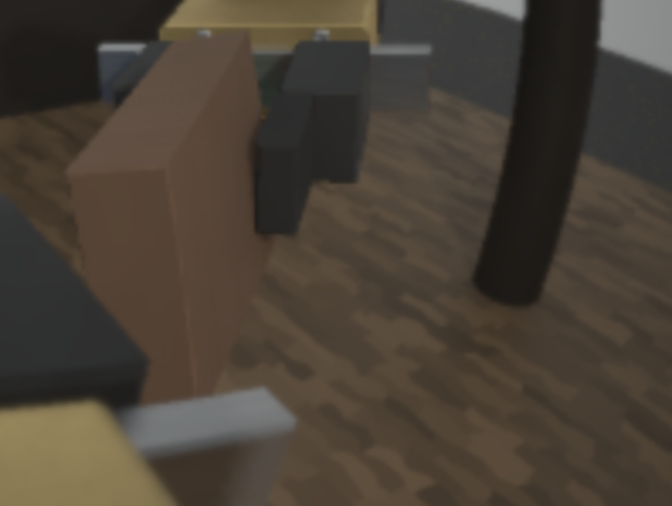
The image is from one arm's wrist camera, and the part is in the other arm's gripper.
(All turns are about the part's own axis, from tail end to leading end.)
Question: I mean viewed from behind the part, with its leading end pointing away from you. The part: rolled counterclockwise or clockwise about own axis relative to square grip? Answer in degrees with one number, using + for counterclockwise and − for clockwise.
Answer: -8.3

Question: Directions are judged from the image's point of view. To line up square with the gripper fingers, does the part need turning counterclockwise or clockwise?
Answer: Clockwise

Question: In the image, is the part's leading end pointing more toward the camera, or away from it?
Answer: Toward

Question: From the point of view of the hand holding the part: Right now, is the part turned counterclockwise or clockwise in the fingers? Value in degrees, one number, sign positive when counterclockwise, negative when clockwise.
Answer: -8.3
